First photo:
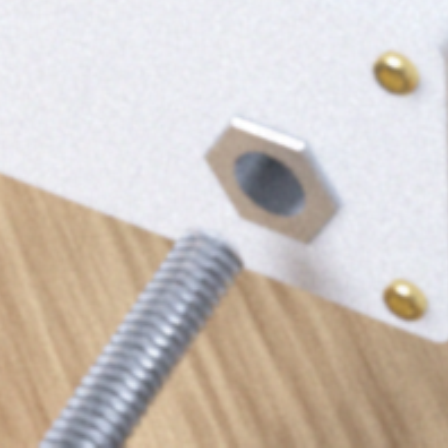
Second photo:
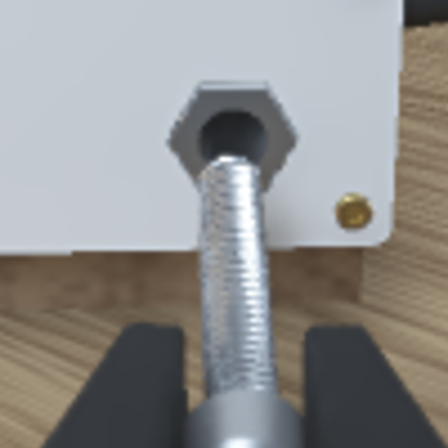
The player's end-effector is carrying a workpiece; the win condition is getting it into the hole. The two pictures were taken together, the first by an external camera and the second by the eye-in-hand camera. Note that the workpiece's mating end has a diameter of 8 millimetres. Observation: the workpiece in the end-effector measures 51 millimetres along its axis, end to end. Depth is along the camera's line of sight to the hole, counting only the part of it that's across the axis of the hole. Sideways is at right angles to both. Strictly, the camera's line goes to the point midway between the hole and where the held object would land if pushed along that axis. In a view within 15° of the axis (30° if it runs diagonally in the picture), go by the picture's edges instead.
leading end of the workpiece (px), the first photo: (216, 247)
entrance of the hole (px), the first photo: (269, 184)
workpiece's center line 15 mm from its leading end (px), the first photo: (143, 355)
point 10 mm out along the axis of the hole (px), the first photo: (221, 242)
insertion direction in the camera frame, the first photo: [0.44, -0.54, 0.72]
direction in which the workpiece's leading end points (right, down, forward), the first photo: [0.45, -0.69, 0.57]
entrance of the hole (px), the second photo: (233, 141)
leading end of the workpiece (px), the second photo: (229, 180)
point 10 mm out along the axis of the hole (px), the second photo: (237, 171)
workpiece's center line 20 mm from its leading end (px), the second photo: (235, 283)
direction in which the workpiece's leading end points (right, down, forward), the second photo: [-0.07, -0.58, 0.81]
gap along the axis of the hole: 9.8 mm
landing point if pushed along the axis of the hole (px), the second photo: (226, 151)
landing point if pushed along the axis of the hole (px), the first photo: (263, 190)

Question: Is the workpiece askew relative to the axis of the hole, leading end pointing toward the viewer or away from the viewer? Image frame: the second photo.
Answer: toward

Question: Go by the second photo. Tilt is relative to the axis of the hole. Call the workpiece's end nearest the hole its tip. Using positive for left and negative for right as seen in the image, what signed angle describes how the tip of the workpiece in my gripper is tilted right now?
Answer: -2.3°

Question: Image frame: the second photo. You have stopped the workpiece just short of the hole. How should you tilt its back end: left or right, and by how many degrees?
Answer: Right, 2.3°

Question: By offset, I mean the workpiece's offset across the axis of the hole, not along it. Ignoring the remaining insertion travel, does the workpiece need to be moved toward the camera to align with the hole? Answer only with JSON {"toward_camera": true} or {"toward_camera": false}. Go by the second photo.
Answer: {"toward_camera": true}

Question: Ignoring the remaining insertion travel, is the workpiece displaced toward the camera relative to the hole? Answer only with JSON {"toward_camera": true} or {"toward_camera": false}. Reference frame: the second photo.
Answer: {"toward_camera": false}

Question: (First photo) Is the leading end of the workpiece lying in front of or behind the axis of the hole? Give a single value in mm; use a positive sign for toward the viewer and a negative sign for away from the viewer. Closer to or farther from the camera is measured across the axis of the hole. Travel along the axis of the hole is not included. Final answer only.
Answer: -1.6
